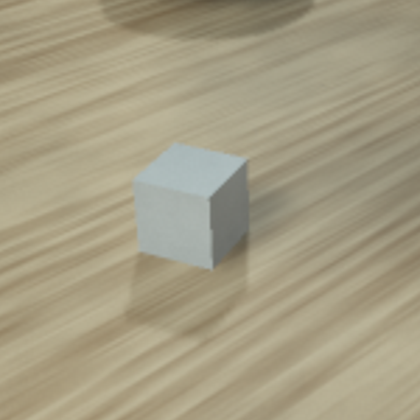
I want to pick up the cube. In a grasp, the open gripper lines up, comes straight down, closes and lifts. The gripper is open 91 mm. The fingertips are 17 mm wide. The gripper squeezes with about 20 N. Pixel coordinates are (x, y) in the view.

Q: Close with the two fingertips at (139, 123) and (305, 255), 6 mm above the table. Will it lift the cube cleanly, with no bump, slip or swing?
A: No
